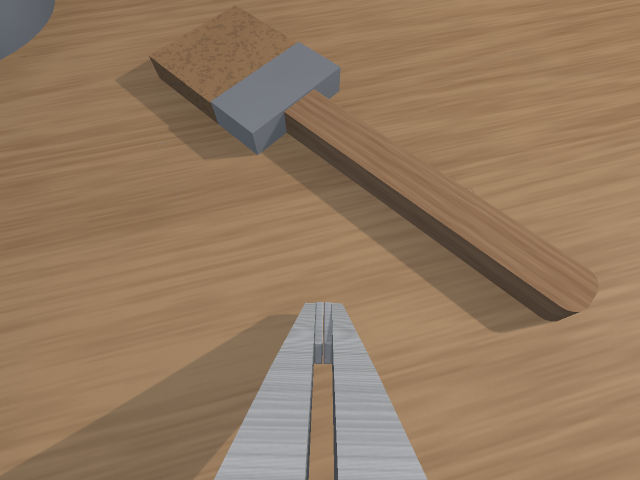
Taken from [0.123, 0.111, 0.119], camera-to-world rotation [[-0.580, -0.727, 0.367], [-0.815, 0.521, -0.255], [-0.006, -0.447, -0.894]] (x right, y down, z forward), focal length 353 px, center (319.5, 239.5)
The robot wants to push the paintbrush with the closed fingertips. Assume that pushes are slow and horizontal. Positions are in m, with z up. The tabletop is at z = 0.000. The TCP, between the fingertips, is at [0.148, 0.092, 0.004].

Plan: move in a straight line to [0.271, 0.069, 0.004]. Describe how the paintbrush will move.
It slides, and turns clockwise by about 20° (seen from above).
